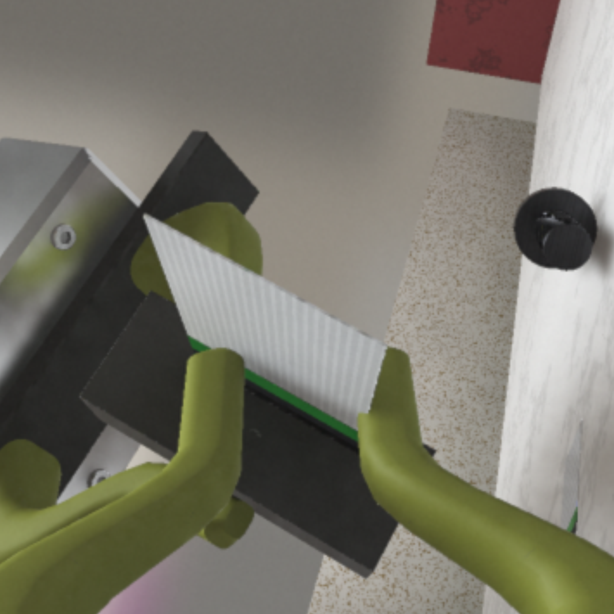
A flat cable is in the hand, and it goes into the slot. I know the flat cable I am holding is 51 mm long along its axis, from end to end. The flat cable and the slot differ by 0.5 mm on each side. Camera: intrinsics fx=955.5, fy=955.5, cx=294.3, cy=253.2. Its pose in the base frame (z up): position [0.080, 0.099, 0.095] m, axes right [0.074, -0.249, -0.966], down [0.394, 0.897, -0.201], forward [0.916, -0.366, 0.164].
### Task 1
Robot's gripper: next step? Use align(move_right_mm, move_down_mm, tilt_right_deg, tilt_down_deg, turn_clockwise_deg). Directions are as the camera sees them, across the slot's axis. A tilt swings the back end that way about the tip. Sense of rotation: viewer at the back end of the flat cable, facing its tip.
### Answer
align(0.5, 0.2, 0, 0, 0)

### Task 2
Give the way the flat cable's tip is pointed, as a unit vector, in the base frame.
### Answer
[1.00, 0.00, 0.07]

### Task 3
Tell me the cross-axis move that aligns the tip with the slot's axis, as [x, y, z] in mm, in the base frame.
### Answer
[0.0, 0.1, -0.5]

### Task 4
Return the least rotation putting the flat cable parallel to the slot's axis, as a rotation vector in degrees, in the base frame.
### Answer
[0, 0, 0]

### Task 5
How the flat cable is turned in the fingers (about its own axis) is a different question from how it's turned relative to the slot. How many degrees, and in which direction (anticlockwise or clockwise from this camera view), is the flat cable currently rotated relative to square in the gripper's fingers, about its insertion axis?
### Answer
31°, clockwise

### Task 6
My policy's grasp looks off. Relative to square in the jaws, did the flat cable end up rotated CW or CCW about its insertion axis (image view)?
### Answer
CW

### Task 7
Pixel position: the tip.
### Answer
[275, 399]

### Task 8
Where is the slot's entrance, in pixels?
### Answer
[278, 401]

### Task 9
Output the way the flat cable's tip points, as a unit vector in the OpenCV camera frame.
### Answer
[0.01, 0.38, 0.92]

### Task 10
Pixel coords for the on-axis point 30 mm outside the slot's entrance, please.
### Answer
[273, 342]

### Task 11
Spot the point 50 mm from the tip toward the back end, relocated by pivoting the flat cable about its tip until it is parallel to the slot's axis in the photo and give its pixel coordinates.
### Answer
[263, 283]

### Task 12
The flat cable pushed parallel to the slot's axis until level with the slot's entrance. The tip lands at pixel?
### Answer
[275, 399]
